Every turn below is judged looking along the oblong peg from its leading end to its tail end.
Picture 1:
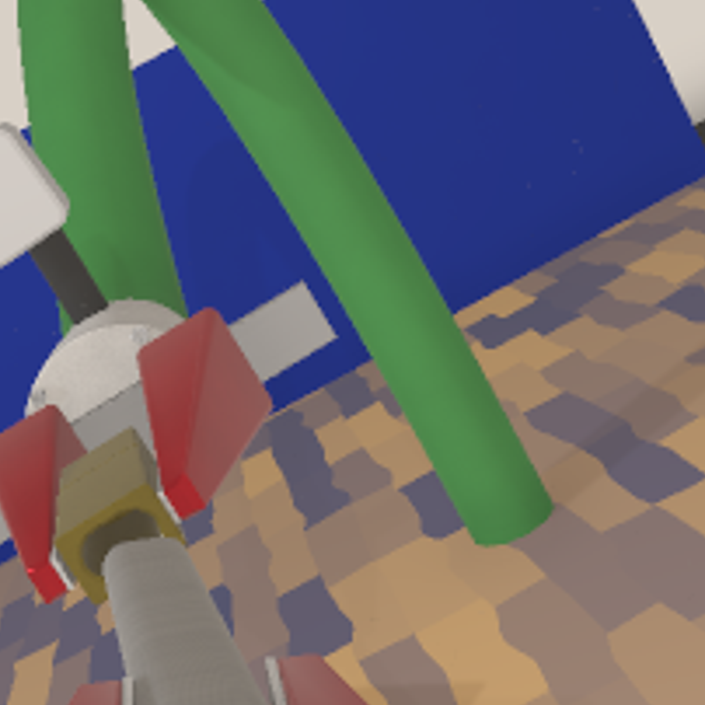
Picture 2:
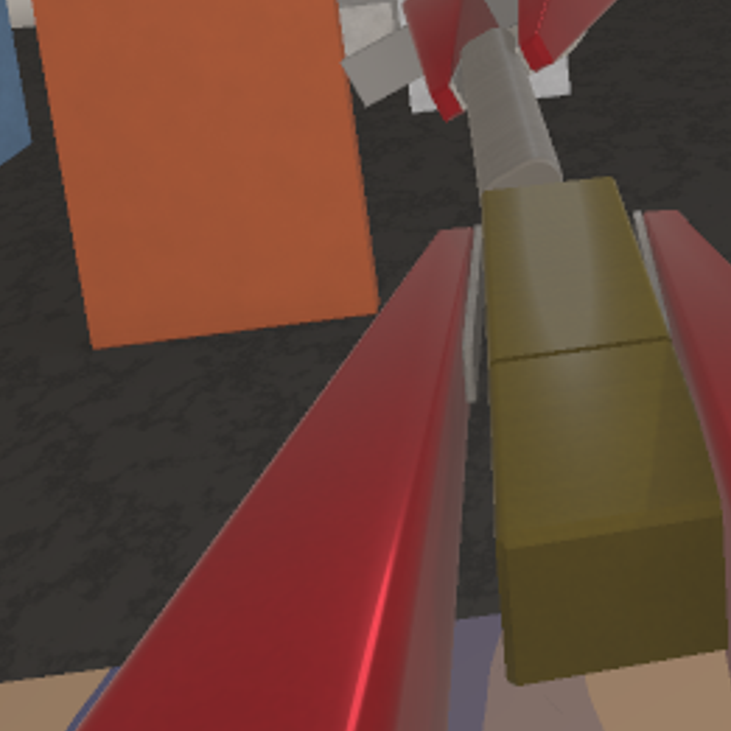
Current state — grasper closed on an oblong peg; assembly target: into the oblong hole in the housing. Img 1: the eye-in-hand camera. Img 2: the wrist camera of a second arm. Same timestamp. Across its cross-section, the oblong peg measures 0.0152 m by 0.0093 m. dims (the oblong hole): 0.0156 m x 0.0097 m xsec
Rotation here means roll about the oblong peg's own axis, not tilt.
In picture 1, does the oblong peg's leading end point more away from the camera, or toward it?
away
